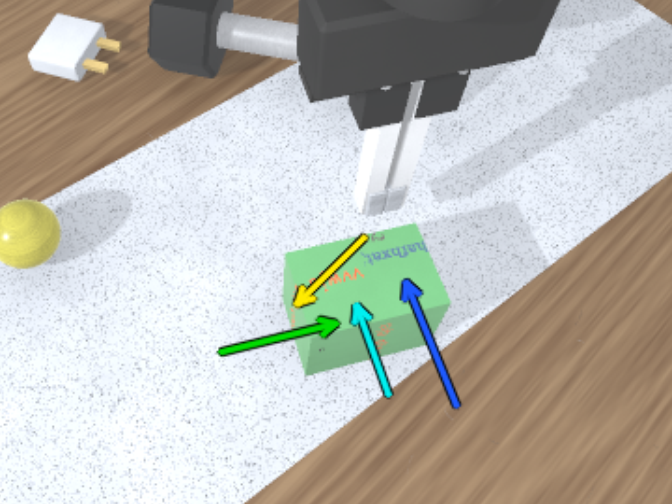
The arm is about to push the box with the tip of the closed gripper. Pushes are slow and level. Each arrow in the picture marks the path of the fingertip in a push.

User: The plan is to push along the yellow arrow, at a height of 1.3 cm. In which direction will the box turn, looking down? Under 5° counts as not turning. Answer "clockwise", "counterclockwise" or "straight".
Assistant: counterclockwise
